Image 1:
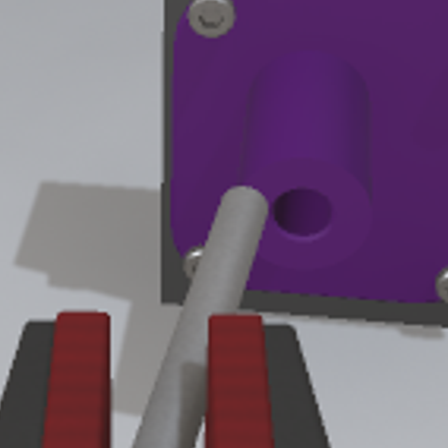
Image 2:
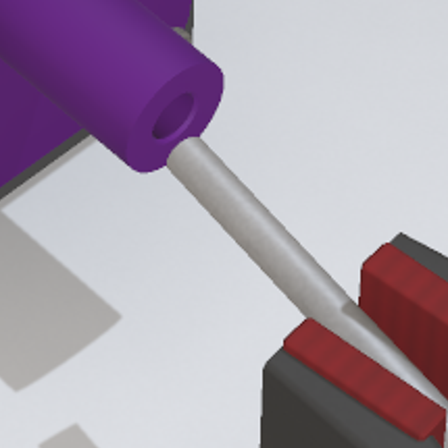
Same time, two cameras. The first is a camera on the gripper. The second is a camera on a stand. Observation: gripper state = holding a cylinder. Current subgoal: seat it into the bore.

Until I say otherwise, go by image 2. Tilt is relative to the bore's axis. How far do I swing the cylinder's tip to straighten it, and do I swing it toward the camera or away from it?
3°, toward the camera
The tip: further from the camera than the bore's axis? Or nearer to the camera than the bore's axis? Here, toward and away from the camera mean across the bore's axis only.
Nearer
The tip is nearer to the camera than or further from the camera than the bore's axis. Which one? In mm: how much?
Nearer, 9.6 mm
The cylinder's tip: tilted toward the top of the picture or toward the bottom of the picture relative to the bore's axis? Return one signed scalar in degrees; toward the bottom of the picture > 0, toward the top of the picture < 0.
-6
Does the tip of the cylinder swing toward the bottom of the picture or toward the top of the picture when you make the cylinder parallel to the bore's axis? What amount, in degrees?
Down, 6°
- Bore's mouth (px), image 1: (302, 215)
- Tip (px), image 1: (244, 206)
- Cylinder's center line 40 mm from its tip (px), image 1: (167, 434)
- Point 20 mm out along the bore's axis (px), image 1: (297, 313)
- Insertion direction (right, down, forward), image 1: [0.17, -0.56, 0.81]
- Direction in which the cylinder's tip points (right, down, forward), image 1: [0.29, -0.55, 0.79]
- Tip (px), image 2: (184, 153)
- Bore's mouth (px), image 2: (175, 118)
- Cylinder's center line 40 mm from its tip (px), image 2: (378, 361)
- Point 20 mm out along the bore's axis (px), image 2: (282, 206)
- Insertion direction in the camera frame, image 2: [-0.69, -0.60, 0.40]
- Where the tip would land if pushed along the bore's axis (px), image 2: (135, 112)
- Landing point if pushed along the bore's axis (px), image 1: (249, 165)
